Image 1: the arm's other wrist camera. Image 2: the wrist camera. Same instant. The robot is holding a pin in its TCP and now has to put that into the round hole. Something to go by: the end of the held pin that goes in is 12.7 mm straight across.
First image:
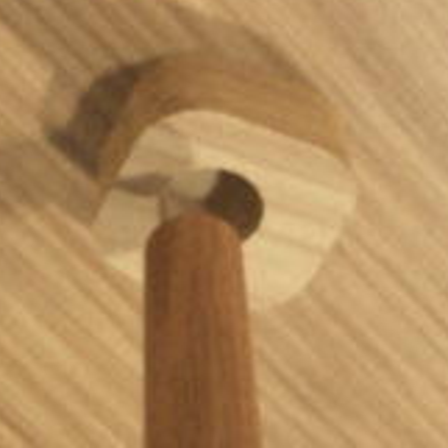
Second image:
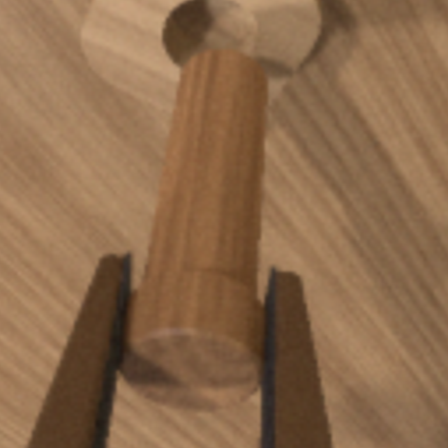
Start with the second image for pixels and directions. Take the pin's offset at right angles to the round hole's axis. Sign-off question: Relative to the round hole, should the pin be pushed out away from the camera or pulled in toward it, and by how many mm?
In toward the camera, 1.8 mm
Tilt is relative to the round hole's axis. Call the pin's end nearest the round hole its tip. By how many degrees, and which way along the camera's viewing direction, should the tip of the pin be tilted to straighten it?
2° away from the camera
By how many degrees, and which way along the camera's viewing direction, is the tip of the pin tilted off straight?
2° toward the camera
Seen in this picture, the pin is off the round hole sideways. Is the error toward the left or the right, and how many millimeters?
Toward the right, 2.6 mm
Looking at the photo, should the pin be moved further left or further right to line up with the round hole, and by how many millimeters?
Further left, 2.6 mm
